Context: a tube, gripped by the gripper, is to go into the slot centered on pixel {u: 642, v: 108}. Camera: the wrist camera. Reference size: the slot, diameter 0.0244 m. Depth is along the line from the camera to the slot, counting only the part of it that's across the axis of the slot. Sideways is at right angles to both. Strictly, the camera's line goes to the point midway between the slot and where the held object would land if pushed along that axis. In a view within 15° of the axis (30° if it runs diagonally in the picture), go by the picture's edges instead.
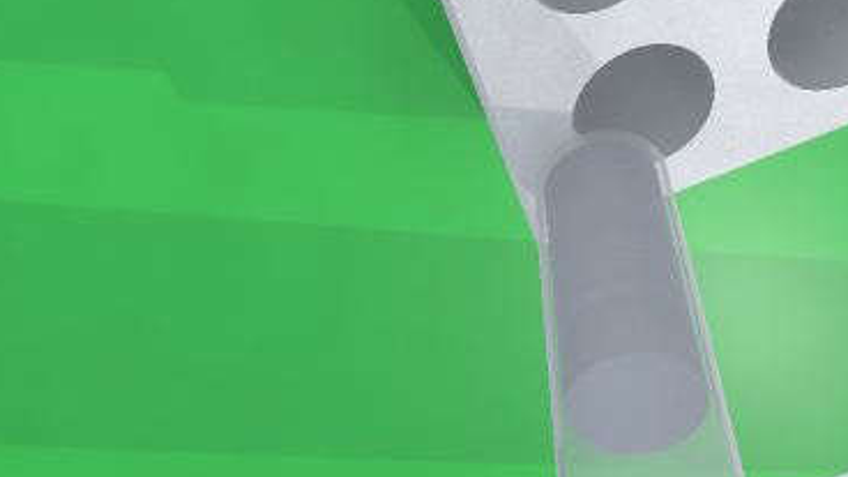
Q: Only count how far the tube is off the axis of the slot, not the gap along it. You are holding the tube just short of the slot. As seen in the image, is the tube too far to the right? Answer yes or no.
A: No
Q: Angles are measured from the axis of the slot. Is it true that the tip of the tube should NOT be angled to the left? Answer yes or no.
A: no
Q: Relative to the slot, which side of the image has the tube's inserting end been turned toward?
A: Right
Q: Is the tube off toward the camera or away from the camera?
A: away from the camera
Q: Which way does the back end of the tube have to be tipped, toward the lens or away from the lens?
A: Away from the lens
